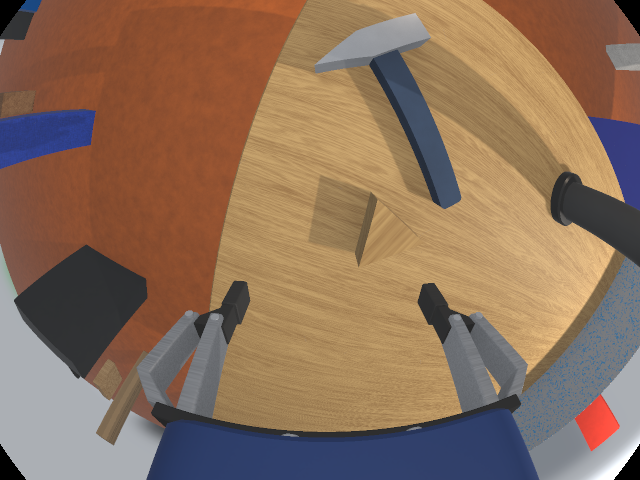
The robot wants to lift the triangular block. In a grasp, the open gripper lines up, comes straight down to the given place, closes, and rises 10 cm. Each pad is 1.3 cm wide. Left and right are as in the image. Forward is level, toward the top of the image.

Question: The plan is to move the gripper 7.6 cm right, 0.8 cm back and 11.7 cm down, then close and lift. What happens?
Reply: It's held firmly, and lifts cleanly.

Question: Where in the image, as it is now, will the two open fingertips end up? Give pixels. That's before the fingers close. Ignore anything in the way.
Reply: (351, 232) and (441, 235)

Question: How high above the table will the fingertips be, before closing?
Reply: 2.1 cm
